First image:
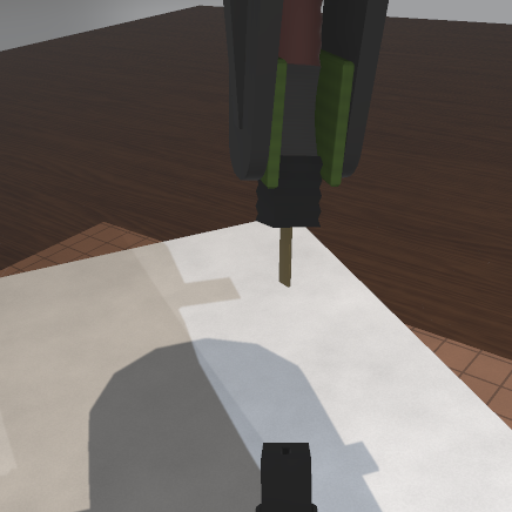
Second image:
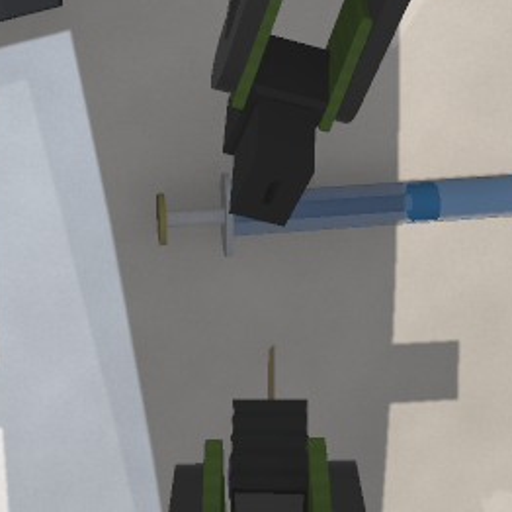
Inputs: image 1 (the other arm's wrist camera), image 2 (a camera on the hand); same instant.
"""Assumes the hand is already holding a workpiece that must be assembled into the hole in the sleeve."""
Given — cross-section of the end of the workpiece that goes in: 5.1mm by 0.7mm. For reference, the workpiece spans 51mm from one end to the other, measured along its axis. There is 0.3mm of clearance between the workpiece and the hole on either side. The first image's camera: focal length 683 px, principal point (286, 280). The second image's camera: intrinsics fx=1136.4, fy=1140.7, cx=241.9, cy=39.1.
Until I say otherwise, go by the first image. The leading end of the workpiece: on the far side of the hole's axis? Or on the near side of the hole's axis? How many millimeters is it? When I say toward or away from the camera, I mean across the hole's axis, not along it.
near side, 5.1 mm
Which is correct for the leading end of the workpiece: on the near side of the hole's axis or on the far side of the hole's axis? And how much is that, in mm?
near side, 5.1 mm
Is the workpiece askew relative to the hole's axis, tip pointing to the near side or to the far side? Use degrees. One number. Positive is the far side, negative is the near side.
+13
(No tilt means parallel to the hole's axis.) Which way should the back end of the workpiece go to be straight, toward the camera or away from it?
Away from the camera, by 13°.
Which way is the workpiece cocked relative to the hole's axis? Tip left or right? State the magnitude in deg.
left, 2°
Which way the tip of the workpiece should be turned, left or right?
It should be turned to the right.
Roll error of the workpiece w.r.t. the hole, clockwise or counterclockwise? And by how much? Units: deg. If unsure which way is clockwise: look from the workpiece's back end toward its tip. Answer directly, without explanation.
counterclockwise, 19°
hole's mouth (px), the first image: (285, 450)
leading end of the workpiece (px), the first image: (285, 284)
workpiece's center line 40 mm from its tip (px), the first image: (292, 35)
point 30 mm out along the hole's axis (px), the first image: (284, 279)
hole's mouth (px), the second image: (270, 193)
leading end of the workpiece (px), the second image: (271, 360)
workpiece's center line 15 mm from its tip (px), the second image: (270, 465)
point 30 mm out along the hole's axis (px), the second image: (259, 389)
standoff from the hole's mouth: 29.0 mm
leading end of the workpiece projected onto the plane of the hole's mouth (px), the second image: (281, 171)
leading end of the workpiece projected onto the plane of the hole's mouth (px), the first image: (287, 457)
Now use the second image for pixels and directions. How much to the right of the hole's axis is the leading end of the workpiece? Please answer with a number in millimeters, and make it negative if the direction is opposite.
+1.3
